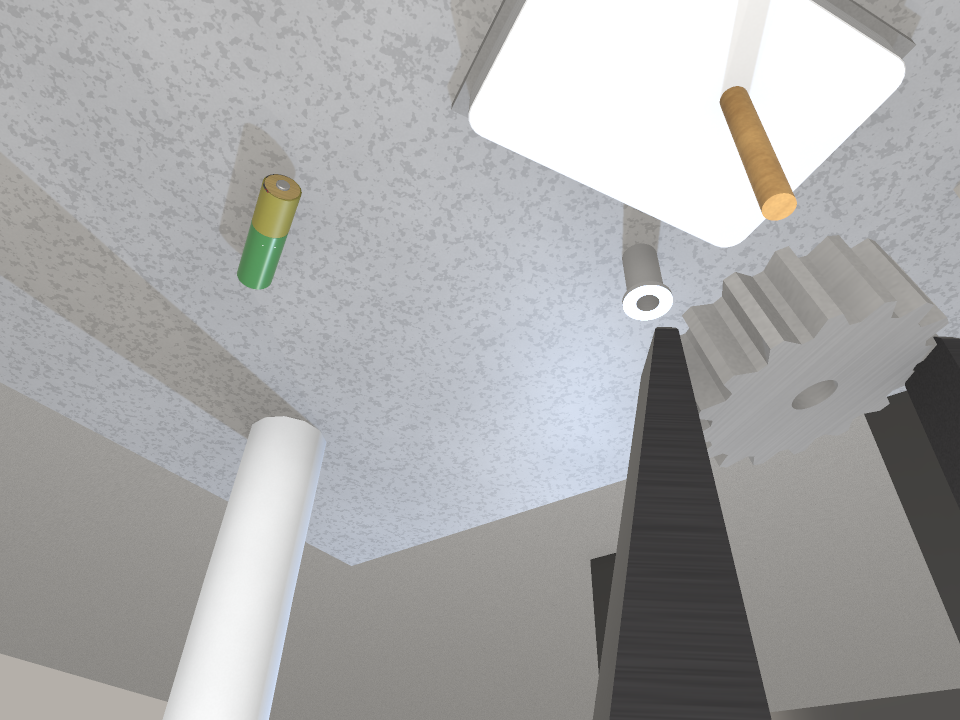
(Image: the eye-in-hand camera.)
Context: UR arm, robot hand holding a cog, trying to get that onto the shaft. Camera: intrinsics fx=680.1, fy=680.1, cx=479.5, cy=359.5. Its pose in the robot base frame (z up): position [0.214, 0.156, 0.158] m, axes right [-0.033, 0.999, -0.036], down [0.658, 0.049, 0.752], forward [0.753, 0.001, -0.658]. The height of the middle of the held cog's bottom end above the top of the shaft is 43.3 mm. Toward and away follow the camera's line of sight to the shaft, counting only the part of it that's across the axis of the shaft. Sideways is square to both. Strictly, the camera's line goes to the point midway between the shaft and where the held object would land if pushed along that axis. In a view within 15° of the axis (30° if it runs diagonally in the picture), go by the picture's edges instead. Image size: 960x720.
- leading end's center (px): (770, 331)
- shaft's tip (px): (779, 207)
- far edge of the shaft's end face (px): (783, 218)
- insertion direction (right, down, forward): [0.04, -0.75, 0.66]
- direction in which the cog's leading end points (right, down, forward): [-0.26, -0.76, 0.60]
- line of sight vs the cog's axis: 61°
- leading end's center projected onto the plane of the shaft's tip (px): (728, 208)
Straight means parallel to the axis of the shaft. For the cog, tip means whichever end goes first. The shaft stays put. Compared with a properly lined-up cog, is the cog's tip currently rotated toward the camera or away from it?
The tip is rotated 12° toward the camera.
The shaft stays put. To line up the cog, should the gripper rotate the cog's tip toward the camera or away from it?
Rotate the tip 12° away from the camera.
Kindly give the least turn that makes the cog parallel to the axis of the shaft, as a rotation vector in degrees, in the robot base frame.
[17, -2, 0]
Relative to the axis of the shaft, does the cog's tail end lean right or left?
right
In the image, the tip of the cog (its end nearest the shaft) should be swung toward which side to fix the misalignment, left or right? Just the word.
right
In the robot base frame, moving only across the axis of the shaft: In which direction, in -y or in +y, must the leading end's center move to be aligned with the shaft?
+y
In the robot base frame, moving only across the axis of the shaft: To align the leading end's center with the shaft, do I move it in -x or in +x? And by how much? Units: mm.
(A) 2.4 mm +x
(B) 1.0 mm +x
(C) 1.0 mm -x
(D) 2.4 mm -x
C
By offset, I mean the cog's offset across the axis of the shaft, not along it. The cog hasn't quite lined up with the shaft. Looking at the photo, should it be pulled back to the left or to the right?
It should be pulled back to the right.
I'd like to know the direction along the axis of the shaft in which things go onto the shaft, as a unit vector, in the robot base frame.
[0.00, 0.00, -1.00]
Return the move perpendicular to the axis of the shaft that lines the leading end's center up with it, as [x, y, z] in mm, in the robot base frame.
[-1.0, 12.5, 0.0]
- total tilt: 17°
